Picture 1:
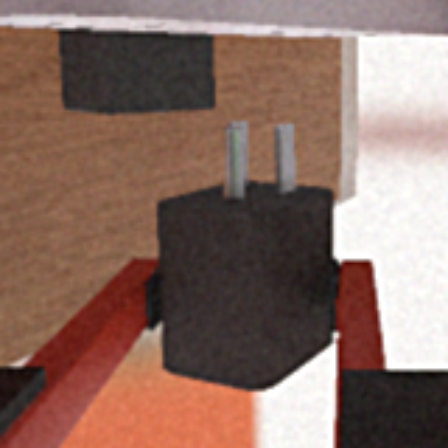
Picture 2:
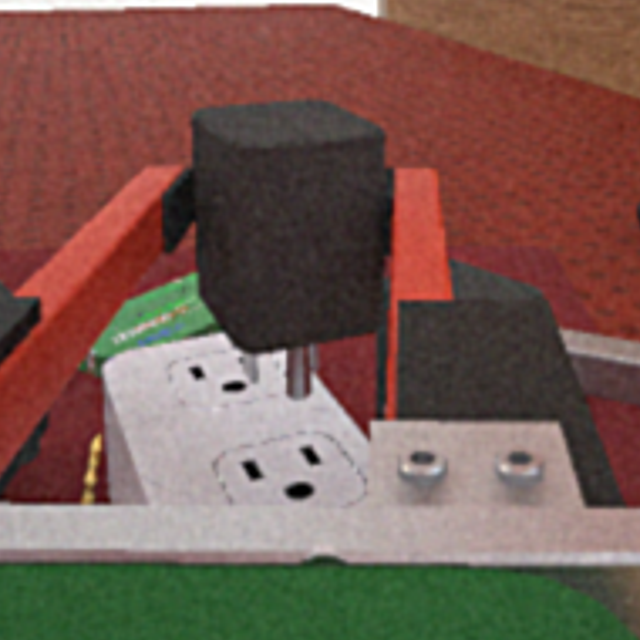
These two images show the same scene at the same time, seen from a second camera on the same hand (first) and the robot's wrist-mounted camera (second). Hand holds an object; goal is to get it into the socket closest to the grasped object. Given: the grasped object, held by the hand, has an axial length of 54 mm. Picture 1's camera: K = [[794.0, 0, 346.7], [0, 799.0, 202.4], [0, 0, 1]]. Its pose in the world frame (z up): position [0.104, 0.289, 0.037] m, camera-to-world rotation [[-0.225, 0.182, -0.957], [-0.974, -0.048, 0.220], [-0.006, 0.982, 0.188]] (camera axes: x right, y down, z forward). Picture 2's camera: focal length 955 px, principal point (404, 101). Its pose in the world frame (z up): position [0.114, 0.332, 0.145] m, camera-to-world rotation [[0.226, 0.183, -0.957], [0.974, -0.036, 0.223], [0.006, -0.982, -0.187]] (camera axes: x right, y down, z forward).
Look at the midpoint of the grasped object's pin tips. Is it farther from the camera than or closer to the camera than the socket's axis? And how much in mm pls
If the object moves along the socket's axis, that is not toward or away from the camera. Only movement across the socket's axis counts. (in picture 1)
0 mm

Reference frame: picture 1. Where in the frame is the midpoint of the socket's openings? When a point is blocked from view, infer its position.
(247, 31)

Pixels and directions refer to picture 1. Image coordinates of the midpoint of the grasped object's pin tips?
(248, 125)

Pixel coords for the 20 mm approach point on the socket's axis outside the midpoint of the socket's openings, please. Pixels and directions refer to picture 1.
(248, 124)

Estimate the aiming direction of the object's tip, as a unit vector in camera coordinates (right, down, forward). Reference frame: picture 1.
[0.01, -0.98, -0.19]

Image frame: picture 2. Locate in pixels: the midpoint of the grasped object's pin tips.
(288, 382)

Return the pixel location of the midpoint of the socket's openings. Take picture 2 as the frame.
(289, 475)

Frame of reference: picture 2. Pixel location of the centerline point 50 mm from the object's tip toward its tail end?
(284, 139)

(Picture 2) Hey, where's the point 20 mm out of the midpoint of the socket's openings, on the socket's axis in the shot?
(288, 384)

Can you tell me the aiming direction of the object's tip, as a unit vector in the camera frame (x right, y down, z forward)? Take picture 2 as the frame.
[-0.01, 0.98, 0.19]

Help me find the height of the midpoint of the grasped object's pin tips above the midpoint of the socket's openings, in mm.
20 mm

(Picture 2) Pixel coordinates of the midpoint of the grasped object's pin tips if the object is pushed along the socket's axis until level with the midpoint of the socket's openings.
(290, 475)

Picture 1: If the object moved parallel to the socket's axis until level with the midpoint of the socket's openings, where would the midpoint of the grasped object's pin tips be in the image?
(246, 31)
